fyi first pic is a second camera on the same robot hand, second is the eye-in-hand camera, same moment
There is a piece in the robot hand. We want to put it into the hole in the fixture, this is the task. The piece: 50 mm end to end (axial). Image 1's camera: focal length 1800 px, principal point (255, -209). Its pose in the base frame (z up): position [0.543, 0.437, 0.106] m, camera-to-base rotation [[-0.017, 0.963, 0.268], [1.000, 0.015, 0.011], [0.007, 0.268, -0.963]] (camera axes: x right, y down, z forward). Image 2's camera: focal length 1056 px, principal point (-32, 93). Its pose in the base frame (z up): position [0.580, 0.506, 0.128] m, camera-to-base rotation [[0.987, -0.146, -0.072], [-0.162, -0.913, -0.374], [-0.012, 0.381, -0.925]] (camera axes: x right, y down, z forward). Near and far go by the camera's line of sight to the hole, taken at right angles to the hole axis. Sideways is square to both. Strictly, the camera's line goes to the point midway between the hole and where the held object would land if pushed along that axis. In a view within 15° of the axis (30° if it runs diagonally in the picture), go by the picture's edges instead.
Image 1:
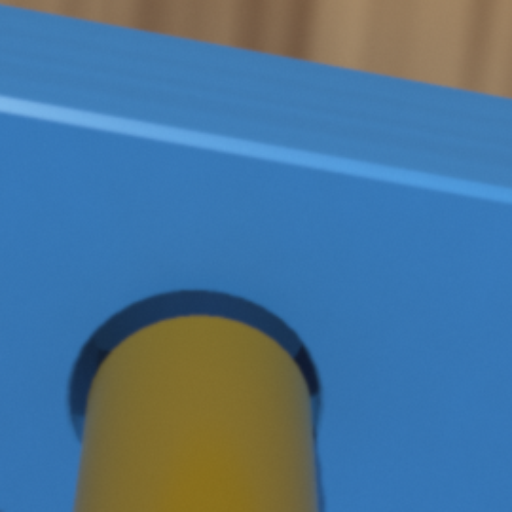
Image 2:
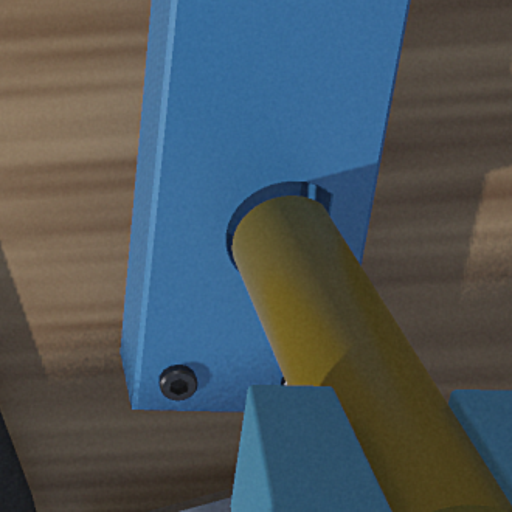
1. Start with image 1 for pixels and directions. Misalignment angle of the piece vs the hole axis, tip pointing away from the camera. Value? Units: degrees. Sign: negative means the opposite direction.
-0.1
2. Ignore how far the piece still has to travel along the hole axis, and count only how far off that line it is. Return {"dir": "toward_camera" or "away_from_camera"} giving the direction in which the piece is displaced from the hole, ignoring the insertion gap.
{"dir": "toward_camera"}
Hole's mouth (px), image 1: (194, 404)
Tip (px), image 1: (199, 415)
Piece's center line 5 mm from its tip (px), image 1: (197, 470)
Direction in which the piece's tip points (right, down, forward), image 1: [-0.01, -0.27, 0.96]
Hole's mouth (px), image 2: (287, 235)
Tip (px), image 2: (285, 243)
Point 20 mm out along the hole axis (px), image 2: (337, 331)
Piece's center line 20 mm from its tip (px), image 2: (337, 340)
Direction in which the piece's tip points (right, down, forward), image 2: [0.01, -0.38, 0.93]
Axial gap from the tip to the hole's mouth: 2.1 mm
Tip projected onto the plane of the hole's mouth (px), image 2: (281, 234)
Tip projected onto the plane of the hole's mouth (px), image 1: (200, 393)
